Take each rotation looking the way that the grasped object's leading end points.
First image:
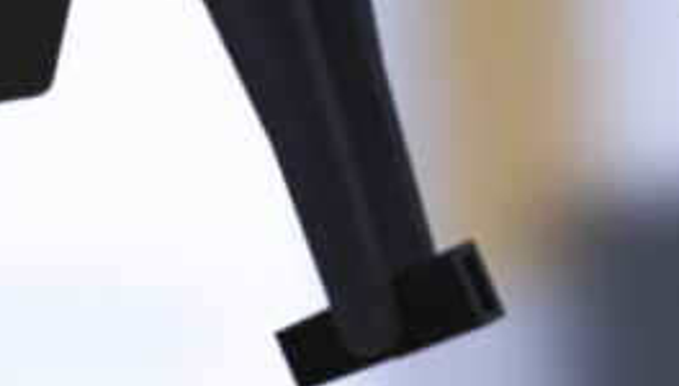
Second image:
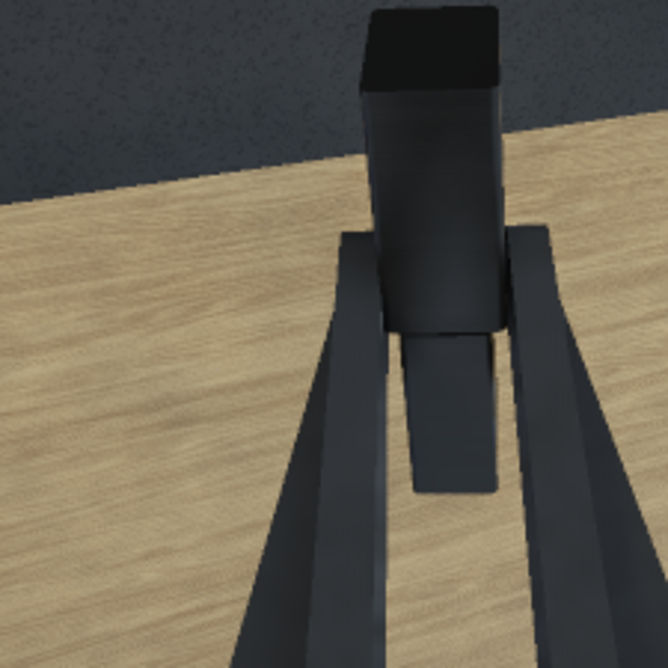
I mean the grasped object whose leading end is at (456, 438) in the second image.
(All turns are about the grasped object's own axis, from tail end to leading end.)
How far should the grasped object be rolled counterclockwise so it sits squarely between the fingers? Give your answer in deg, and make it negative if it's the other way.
2.9
